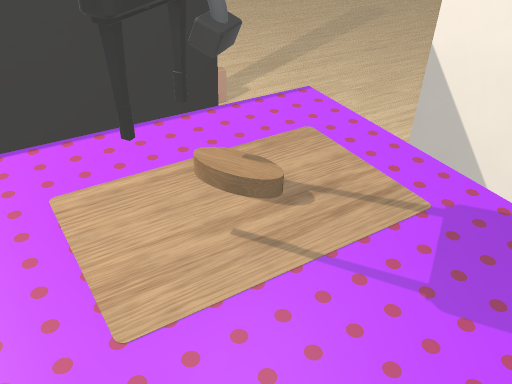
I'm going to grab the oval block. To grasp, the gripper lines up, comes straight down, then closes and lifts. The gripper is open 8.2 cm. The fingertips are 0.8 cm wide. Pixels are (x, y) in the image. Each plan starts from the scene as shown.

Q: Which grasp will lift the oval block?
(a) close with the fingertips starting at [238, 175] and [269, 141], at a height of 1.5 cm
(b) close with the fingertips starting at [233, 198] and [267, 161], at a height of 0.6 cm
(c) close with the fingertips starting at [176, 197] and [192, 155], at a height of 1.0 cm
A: (b)
